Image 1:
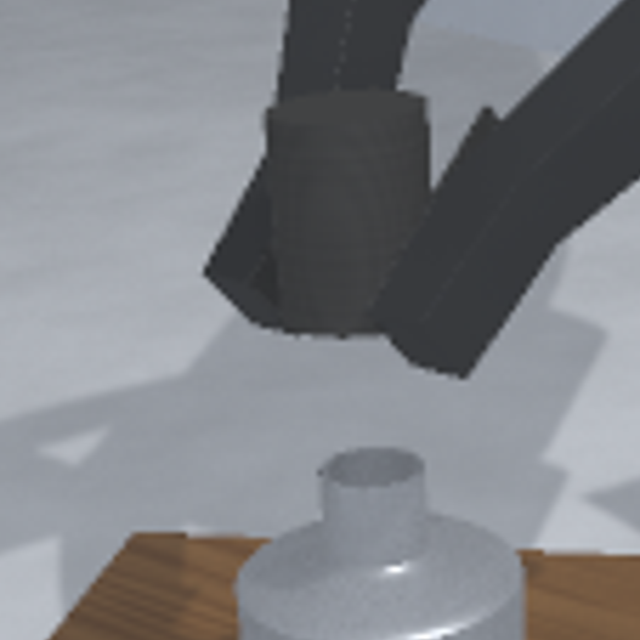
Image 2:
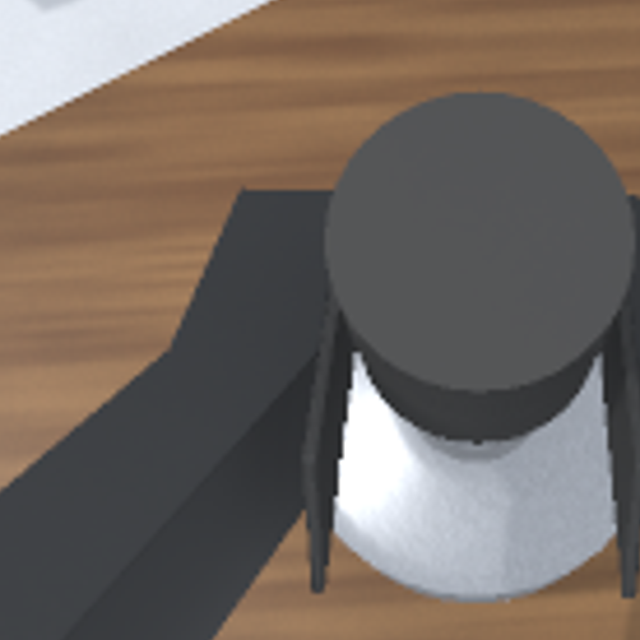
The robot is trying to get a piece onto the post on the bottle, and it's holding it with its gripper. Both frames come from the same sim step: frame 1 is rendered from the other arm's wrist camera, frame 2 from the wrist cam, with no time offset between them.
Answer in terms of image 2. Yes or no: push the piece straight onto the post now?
Yes. It's lined up and straight, so slide it straight on.
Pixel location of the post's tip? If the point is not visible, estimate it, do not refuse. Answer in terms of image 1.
(371, 467)
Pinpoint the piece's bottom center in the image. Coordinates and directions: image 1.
(359, 313)
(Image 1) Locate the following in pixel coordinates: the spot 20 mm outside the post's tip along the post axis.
(362, 336)
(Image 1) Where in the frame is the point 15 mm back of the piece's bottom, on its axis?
(352, 205)
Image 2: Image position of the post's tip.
(475, 370)
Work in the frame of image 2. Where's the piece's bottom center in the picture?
(478, 320)
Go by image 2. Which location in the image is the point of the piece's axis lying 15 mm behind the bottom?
(479, 280)
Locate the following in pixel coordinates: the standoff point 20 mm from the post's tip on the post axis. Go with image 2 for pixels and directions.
(476, 331)
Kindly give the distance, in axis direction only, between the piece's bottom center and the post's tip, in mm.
23.4 mm
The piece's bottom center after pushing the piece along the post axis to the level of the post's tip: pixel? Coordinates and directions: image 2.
(477, 368)
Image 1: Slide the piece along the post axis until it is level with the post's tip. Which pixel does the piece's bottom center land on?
(369, 467)
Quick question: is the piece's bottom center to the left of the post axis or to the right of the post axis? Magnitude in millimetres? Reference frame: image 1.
left, 0.3 mm
